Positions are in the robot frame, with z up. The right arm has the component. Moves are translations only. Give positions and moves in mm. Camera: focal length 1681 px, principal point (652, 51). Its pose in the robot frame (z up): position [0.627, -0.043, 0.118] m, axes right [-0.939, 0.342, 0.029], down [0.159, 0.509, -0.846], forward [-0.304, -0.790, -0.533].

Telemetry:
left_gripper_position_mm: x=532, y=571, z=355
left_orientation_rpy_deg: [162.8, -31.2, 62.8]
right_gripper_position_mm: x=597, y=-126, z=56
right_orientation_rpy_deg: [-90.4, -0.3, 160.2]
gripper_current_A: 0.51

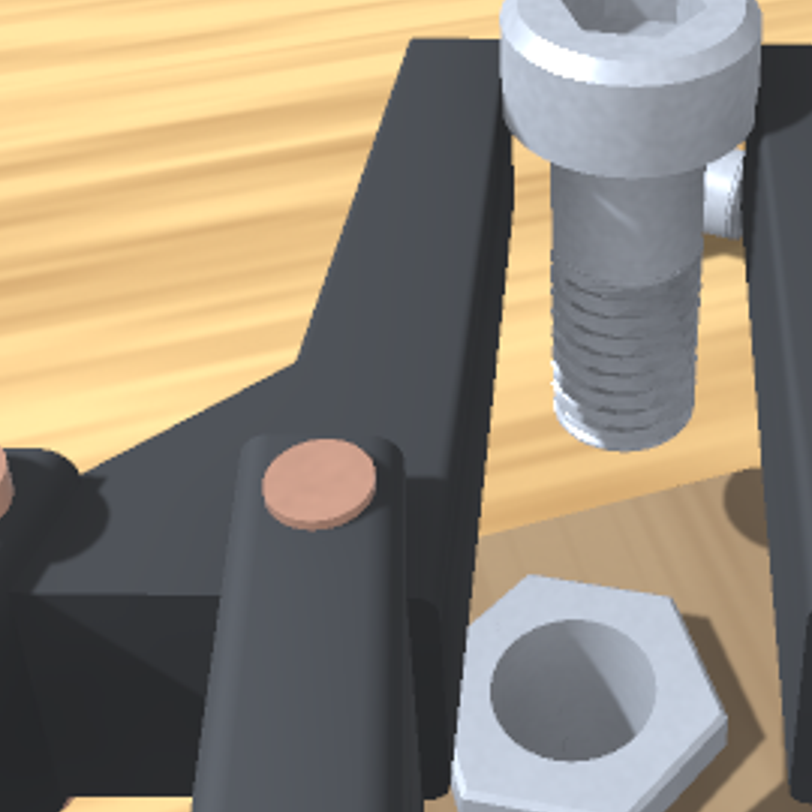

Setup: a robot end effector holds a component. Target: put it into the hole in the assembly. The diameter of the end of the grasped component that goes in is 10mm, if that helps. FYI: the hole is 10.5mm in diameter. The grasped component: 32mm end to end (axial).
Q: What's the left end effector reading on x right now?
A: 532
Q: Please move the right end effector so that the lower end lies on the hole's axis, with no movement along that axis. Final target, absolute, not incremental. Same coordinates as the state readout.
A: x=605, y=-112, z=56
